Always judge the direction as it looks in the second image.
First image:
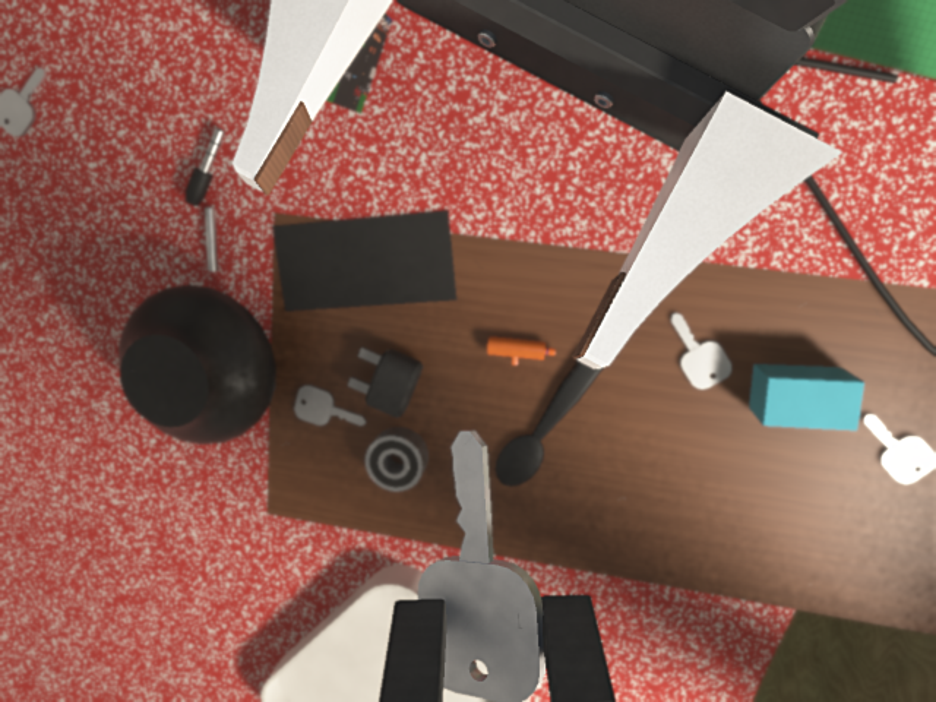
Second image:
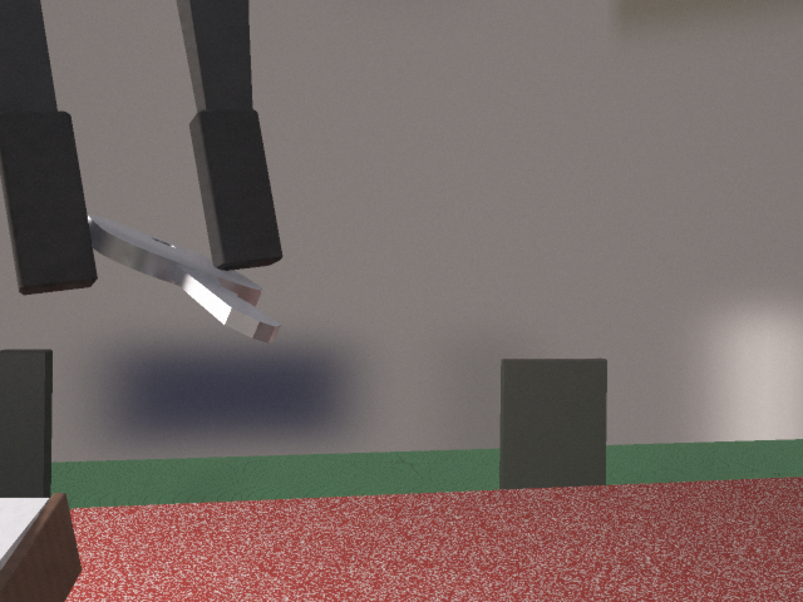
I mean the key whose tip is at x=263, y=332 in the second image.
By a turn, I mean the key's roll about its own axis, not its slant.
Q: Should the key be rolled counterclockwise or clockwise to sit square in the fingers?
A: Counterclockwise
